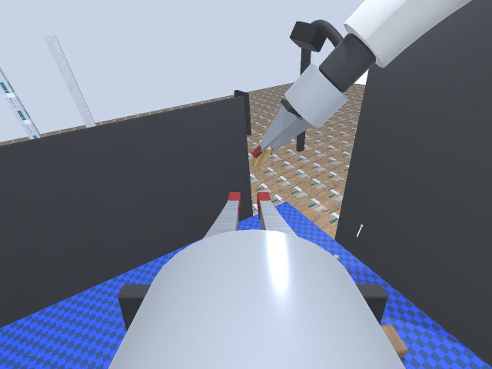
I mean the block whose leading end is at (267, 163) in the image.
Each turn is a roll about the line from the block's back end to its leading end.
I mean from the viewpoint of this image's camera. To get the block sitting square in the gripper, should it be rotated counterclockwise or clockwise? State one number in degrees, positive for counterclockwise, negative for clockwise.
-16
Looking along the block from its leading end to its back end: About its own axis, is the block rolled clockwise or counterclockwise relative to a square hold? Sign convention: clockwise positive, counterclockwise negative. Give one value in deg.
-16
